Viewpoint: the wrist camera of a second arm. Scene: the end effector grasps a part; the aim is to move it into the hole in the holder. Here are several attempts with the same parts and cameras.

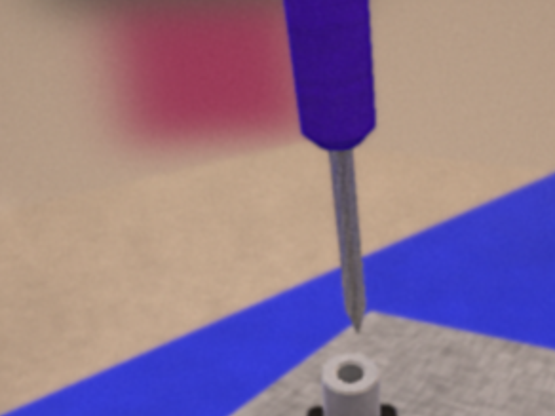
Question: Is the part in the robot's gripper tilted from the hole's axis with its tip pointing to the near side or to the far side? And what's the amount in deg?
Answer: Near side, 5°
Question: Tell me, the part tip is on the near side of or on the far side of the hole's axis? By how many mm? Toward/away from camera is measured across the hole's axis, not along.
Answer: Far side, 3.3 mm
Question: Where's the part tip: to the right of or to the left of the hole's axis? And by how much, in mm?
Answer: Right, 1.4 mm
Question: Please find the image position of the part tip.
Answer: [358, 333]

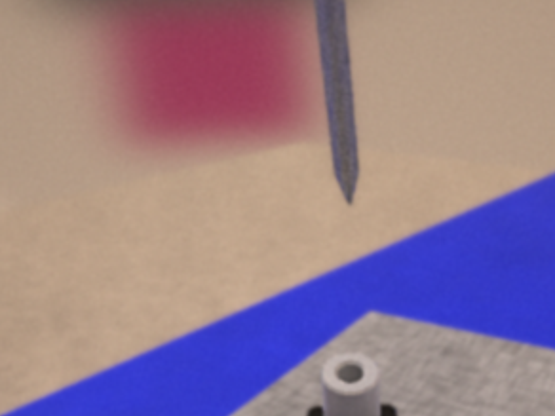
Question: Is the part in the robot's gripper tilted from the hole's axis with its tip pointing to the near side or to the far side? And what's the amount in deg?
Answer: Far side, 3°
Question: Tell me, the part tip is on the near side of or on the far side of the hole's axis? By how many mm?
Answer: Far side, 1.0 mm
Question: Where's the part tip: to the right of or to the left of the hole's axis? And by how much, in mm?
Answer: Right, 0.7 mm
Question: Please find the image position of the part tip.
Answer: [350, 205]

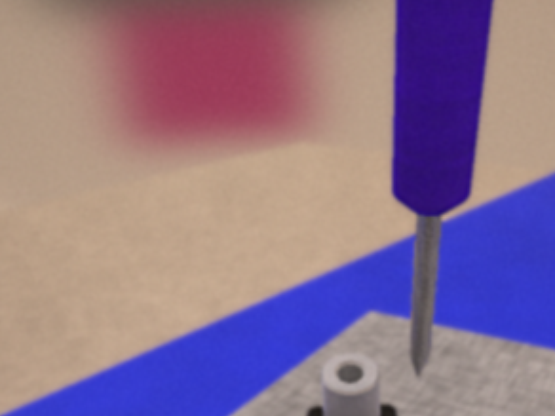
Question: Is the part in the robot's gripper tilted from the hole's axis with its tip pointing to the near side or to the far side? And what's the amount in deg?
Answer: Far side, 1°
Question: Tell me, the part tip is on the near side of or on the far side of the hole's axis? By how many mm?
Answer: Near side, 0.9 mm
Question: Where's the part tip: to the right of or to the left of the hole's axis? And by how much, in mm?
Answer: Right, 10.8 mm
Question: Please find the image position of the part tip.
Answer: [417, 376]

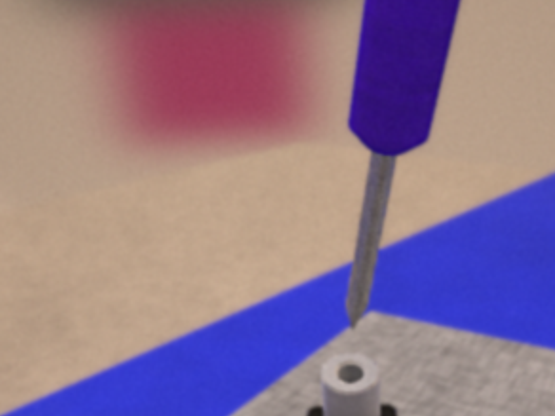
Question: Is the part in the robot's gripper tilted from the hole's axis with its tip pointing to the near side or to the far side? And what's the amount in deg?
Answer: Far side, 3°
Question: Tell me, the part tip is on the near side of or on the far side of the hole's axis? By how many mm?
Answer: Far side, 1.3 mm
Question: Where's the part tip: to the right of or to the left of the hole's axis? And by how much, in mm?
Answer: Right, 0.5 mm
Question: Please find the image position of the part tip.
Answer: [352, 329]

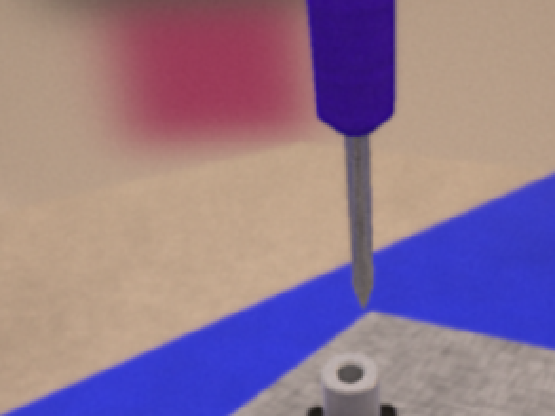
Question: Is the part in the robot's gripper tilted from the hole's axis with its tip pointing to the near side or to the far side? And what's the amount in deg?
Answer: Far side, 3°
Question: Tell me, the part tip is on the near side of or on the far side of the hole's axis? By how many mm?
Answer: Far side, 6.2 mm
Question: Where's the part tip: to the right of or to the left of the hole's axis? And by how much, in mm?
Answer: Right, 2.4 mm
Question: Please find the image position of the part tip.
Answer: [363, 308]

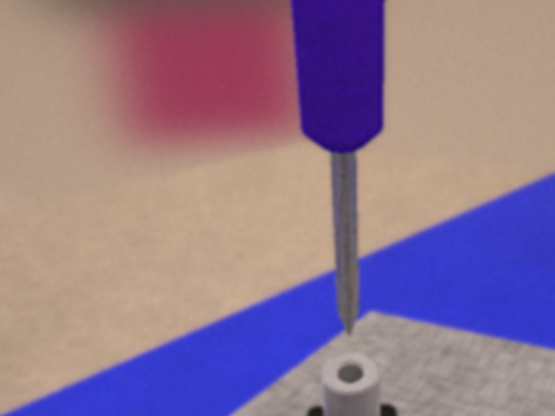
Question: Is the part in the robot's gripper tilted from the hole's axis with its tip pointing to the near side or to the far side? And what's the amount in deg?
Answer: 0°
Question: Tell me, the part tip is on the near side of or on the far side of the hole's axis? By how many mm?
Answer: 0.0 mm
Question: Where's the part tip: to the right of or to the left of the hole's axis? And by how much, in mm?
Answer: 0.0 mm
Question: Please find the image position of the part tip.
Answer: [349, 335]

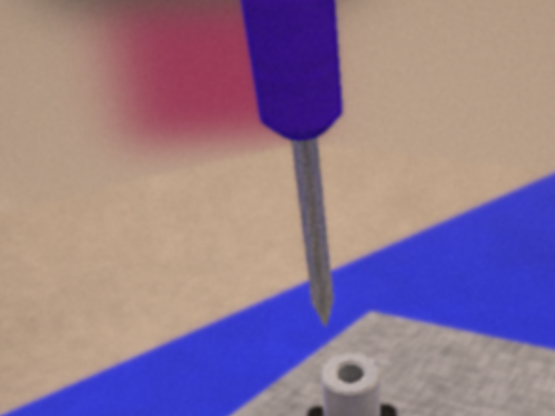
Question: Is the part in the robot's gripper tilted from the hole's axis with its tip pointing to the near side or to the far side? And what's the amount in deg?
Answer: Far side, 1°
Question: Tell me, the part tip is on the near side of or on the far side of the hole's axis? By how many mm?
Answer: Far side, 0.6 mm
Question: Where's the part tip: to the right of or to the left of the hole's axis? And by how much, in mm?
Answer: Left, 3.5 mm
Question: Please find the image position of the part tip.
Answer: [325, 325]

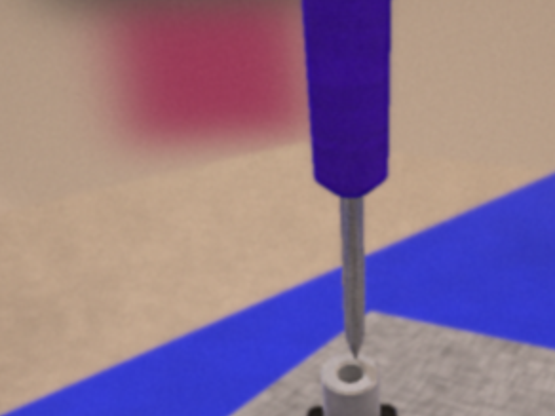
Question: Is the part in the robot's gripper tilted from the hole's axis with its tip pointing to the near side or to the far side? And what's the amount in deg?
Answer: 0°
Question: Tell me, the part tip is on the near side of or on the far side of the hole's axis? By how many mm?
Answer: Far side, 3.0 mm
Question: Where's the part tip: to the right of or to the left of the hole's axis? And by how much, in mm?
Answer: Right, 0.9 mm
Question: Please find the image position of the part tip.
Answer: [355, 357]
